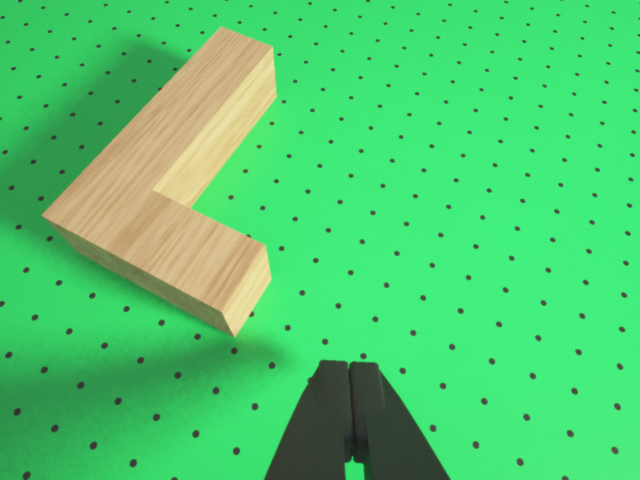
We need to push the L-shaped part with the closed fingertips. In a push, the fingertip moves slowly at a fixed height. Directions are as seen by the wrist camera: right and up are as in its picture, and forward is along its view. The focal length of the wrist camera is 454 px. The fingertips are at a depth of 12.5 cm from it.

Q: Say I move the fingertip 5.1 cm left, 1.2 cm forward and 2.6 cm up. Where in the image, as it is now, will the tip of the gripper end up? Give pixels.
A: (177, 274)

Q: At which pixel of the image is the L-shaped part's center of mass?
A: (183, 177)

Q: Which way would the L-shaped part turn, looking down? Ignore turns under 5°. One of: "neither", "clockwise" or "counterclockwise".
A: clockwise

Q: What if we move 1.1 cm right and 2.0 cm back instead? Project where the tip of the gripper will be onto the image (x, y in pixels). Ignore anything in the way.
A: (398, 396)
